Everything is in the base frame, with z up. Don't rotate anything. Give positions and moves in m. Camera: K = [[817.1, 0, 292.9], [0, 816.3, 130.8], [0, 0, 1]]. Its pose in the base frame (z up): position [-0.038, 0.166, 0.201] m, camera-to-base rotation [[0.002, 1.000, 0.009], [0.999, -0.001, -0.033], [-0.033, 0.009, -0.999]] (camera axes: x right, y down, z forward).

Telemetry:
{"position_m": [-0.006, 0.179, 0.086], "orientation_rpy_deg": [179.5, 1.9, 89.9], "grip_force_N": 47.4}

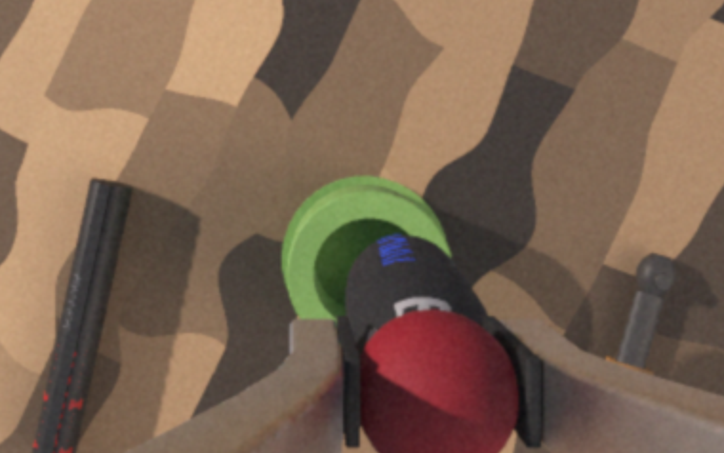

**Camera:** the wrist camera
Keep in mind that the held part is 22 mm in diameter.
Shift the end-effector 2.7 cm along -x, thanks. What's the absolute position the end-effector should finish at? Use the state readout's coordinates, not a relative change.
[-0.033, 0.179, 0.086]

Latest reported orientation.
[179.5, 1.9, 89.9]
